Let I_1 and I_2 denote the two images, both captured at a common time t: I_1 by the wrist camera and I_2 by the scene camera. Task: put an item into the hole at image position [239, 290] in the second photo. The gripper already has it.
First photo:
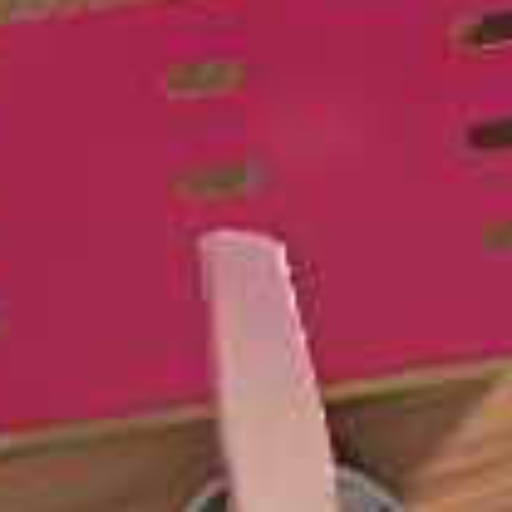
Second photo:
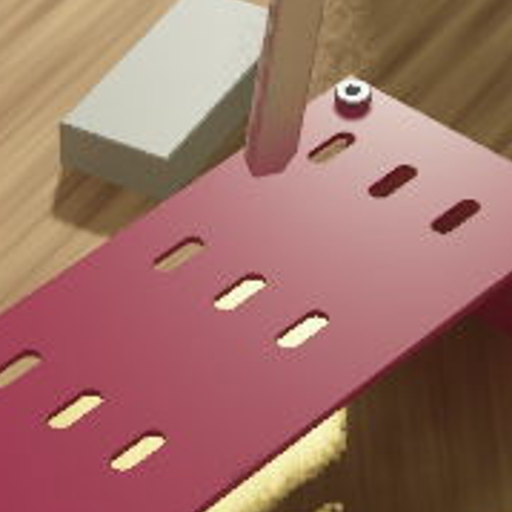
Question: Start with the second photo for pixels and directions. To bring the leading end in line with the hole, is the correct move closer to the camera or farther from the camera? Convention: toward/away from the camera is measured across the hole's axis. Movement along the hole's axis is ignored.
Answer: Closer

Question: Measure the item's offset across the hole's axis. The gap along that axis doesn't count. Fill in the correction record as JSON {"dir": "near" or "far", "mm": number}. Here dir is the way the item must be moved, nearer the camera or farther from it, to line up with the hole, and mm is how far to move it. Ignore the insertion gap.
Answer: {"dir": "near", "mm": 2}

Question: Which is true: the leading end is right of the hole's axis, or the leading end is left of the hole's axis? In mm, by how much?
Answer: Right, 5 mm

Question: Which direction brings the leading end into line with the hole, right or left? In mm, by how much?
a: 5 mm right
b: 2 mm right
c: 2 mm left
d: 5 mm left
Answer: d

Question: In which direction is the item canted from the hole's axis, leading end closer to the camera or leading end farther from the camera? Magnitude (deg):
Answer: Closer, 2°

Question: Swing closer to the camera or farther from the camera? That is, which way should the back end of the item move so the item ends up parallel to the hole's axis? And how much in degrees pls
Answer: Closer, 2°

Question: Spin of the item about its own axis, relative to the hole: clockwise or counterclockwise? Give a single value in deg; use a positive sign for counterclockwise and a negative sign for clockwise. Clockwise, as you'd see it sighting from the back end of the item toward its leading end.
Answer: -18

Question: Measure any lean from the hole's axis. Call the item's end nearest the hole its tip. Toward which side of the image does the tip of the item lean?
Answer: Left

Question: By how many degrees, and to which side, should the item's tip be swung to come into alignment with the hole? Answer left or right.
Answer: 9 degrees, right
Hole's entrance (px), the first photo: [219, 181]
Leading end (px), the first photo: [239, 238]
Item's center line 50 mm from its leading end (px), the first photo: [268, 412]
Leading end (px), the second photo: [267, 172]
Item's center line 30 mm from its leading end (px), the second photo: [293, 25]
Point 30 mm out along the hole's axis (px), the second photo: [237, 152]
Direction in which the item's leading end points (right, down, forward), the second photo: [-0.09, 0.83, 0.54]
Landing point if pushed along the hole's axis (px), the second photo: [268, 284]
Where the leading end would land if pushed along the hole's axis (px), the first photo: [254, 194]
